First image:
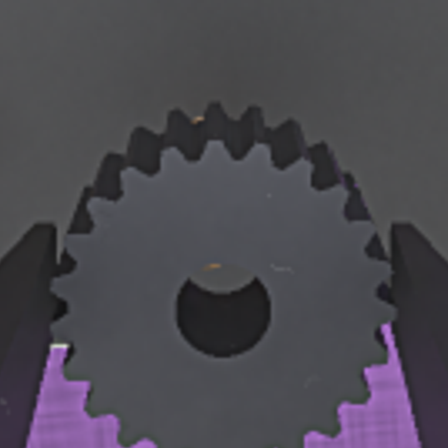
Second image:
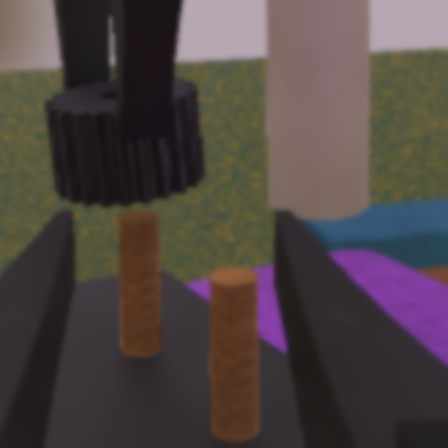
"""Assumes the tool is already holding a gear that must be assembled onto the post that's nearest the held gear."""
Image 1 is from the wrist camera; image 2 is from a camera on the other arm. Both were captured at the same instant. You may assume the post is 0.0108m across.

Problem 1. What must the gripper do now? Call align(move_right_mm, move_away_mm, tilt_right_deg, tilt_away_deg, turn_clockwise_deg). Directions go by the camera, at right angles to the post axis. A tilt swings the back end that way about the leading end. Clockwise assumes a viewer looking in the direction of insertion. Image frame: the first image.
align(-2.6, 0.9, 0, 6, 0)
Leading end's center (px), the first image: x=221, y=251
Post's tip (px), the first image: x=202, y=232
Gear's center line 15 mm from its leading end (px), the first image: x=222, y=287
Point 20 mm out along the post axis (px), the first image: x=200, y=292
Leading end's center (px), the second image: x=131, y=181
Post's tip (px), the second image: x=138, y=216
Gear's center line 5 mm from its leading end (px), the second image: x=129, y=163
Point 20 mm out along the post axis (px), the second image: x=137, y=142
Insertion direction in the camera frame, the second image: [0.01, 0.99, 0.13]
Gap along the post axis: 8.9 mm
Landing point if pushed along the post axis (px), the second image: x=131, y=214
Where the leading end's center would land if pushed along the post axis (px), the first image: x=221, y=226
